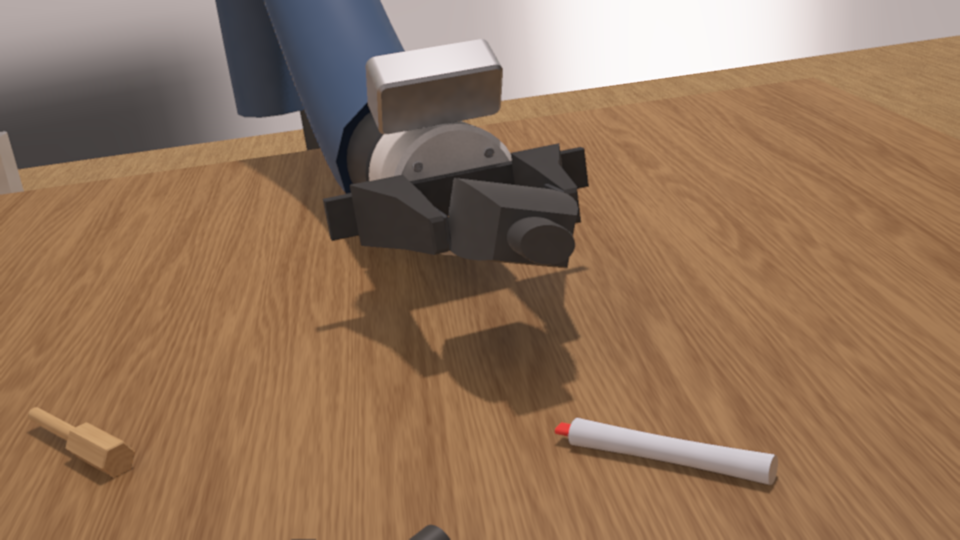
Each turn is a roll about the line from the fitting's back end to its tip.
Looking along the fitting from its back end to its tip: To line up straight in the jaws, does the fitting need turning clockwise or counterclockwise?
Clockwise
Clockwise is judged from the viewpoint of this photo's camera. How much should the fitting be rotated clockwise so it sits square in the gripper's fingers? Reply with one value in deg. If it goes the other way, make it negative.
-18
